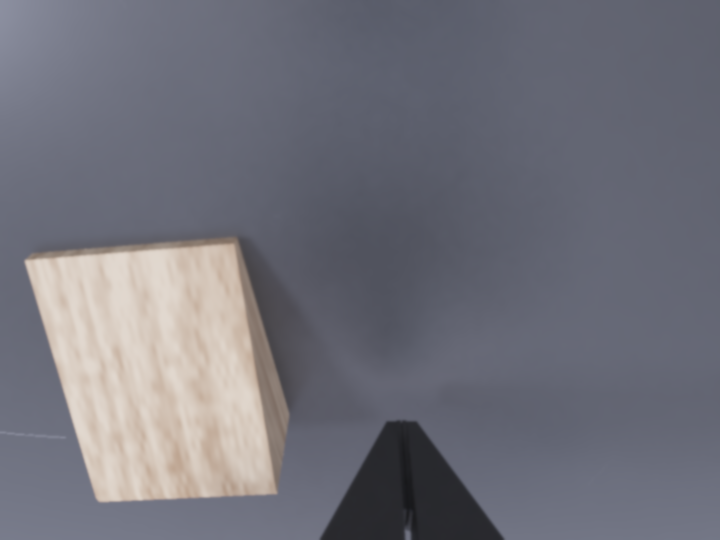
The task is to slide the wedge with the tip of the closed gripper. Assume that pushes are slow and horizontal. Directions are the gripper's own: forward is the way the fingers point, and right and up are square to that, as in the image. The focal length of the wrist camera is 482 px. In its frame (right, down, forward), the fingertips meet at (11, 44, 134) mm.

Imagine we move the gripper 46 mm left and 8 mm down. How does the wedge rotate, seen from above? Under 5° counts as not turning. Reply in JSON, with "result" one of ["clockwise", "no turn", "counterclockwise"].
{"result": "clockwise"}

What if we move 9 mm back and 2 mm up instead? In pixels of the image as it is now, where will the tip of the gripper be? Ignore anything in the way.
(403, 456)

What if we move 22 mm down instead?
(397, 475)
